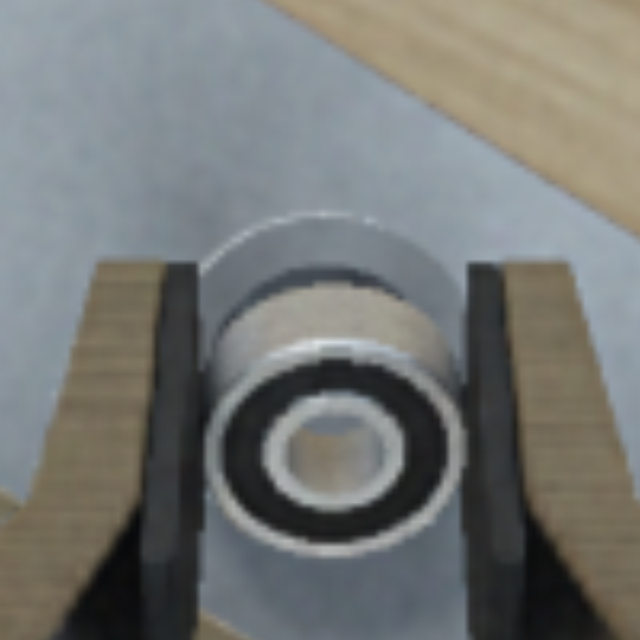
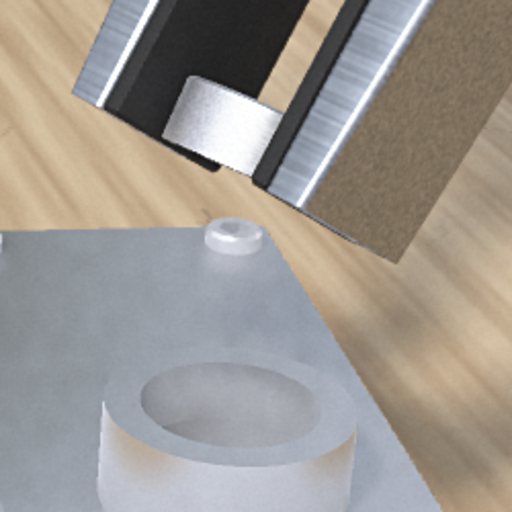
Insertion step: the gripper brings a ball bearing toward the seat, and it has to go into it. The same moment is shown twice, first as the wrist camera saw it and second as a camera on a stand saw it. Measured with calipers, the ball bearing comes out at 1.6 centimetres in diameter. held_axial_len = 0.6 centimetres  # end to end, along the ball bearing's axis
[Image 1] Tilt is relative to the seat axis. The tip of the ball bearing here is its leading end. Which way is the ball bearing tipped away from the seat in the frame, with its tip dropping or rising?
rising
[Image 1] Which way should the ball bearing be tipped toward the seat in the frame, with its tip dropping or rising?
dropping
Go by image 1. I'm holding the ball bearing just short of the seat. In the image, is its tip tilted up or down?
Up
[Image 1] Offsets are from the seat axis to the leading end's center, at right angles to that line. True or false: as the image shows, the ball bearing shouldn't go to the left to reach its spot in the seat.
True
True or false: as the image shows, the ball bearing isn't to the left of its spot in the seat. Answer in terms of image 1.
False
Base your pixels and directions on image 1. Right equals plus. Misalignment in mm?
-0.6 mm
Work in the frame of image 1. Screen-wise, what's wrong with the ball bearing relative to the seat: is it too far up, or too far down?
It's too far up on the screen.
